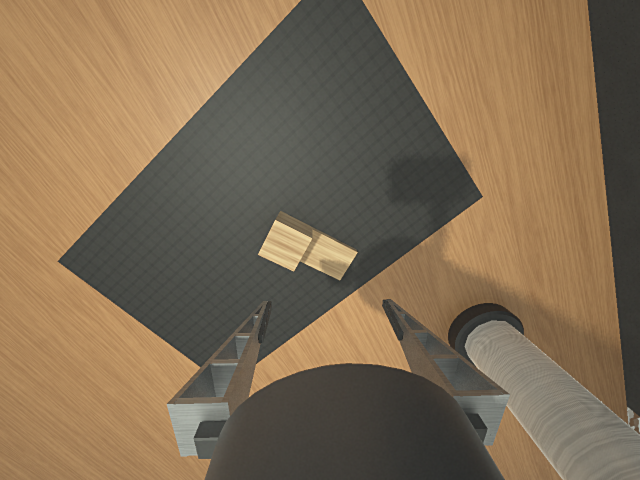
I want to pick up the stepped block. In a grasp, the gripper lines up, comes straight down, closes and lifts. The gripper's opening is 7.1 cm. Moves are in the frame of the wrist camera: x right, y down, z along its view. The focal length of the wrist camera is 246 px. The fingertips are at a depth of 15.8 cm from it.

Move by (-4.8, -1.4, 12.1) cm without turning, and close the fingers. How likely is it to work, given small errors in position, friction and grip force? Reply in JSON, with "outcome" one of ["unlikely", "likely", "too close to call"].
{"outcome": "unlikely"}

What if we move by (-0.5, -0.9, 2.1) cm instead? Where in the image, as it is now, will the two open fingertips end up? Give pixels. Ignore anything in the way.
(270, 284) and (367, 283)

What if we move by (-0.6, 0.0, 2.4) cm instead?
(269, 295) and (365, 294)
